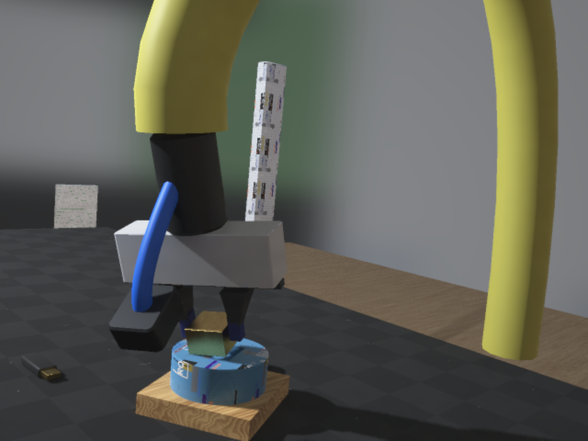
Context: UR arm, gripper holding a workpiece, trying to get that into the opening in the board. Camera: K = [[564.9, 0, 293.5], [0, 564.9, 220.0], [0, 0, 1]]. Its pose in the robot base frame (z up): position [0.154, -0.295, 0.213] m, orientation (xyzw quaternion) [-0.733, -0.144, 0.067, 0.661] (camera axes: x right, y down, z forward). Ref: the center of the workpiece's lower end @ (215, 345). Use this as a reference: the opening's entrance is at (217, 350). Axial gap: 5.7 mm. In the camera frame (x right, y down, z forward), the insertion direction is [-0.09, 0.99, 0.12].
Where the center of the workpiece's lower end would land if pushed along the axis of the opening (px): (215, 351)
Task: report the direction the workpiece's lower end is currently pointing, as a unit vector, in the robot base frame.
[0.12, 0.23, -0.97]
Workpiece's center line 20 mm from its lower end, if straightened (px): (217, 321)
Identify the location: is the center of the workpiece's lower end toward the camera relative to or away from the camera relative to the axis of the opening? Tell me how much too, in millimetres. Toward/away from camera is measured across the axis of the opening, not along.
Hard to tell from this view: probably between 7.0 mm toward and 4.0 mm away. I'd look again from closer, or from another side.
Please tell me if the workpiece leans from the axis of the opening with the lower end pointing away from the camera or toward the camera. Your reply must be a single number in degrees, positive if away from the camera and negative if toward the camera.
9
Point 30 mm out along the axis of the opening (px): (220, 315)
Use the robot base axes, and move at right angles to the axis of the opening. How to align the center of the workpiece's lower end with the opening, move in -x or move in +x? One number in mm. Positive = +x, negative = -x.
0.2
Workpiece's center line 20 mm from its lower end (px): (212, 323)
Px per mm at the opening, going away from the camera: 0.4
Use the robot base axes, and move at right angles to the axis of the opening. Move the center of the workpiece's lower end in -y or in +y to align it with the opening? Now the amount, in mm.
+y, 4.5 mm
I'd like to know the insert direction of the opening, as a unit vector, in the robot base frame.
[0.00, 0.00, -1.00]
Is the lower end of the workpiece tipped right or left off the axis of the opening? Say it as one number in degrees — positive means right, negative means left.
12
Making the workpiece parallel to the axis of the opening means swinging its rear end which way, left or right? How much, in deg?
Right, 12°
